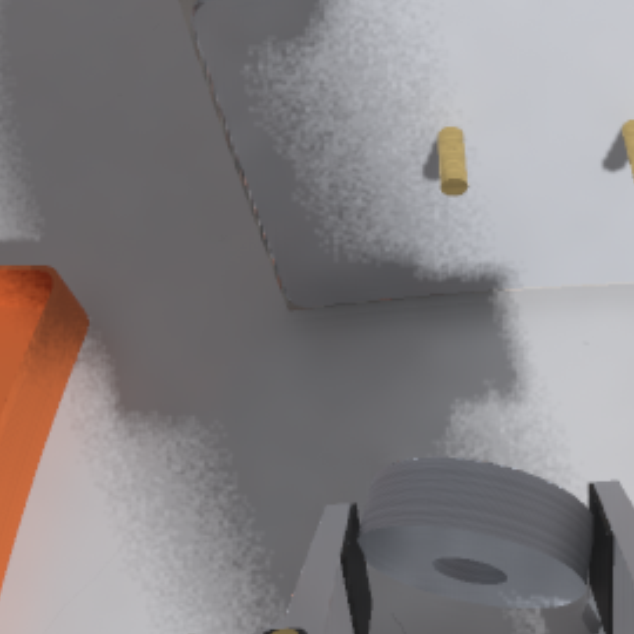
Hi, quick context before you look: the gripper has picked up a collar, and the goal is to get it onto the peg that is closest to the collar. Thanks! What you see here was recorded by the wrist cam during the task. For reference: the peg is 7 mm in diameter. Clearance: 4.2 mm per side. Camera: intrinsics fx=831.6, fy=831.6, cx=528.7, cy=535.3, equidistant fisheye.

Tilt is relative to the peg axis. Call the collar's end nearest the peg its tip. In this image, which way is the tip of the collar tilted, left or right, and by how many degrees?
Right, 16 degrees
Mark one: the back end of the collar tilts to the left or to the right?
left
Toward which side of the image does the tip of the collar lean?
Right
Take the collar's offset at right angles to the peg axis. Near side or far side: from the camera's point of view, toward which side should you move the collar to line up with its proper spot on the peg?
Near side
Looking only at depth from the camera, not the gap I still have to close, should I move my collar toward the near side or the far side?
Toward the near side.
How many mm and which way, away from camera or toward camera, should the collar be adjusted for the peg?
1.7 mm toward the camera.
